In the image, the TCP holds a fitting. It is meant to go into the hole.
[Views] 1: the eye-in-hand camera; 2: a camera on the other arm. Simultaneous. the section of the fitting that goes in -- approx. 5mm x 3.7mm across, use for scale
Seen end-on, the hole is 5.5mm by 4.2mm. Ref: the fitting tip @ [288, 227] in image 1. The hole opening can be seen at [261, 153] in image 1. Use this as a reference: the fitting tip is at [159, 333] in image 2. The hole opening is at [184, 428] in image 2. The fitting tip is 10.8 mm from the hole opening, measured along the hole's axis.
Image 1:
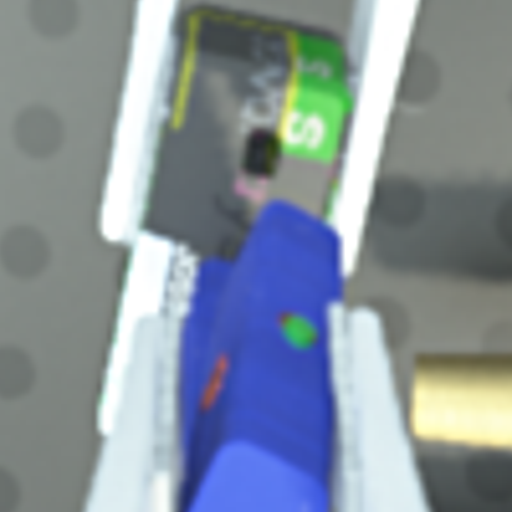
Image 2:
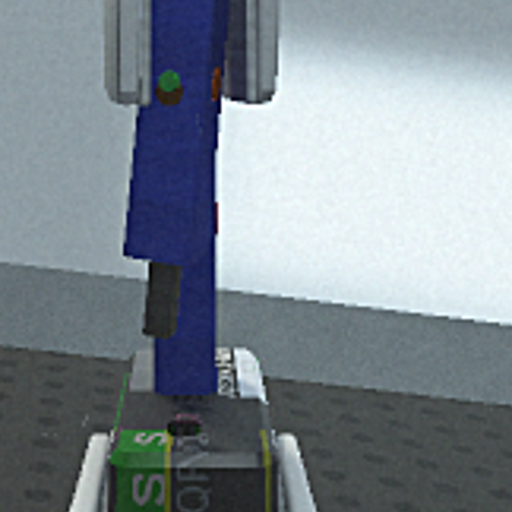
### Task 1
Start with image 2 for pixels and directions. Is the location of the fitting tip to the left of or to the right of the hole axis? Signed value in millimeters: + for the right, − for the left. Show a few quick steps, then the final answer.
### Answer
Tip at [159, 333], hole at [184, 428]
Gap along the axis ≈ 10.8 mm
Pushed straight in, it lands at [158, 422]
Its miss has a component of 25.1 px to the left
Scale that way ≈ 7.84 px/mm
Offset = 25.1 / 7.84 = 3.2 mm
=> -3.2
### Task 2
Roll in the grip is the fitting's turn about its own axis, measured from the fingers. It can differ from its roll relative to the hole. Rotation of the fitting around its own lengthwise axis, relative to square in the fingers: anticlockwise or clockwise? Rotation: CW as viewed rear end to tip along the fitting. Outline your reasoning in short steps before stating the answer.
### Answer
Across its tip, its midline runs from [145, 330] to [173, 335]
Square in the fingers, that would run from [145, 332] to [173, 333]
So it's rolled about 26° clockwise
=> clockwise
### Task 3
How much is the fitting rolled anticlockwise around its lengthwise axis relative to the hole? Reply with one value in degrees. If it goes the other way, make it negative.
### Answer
-13
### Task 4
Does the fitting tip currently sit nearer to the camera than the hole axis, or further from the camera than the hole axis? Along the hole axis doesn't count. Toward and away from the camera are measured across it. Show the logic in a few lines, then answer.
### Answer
Image 2: tip at [159, 333], hole at [184, 428]
Image 1: tip at [288, 227], hole at [261, 153]
Let g be the gap along the axis, d the offset away from image 2's camera, and s the offset to the right in image 2
s ≈ -3.2 mm
In image 2 it looks 10.9 mm out along the axis: 0.95 g + 0.32 d = 10.9
In image 1 it looks 7.0 mm out along the axis: 0.41 g + 0.89 d - 0.18 s = 7.0
Solving: g = 10.7 mm, d = 2.3 mm
=> further
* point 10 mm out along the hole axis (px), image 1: [262, 197]
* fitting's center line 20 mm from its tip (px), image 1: [274, 330]
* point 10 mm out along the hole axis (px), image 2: [184, 344]
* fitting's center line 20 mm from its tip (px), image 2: [174, 174]
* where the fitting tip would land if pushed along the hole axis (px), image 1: [286, 178]
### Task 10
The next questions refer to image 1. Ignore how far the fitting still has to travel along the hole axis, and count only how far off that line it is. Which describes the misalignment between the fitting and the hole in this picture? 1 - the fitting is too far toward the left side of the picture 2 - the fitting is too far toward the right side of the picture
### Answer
2
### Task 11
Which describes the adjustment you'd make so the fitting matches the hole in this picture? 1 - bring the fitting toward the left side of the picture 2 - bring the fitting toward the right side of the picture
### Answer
1
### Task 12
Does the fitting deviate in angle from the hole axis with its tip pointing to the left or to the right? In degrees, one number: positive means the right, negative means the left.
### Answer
5
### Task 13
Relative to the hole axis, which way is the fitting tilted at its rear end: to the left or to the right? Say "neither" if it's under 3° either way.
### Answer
left
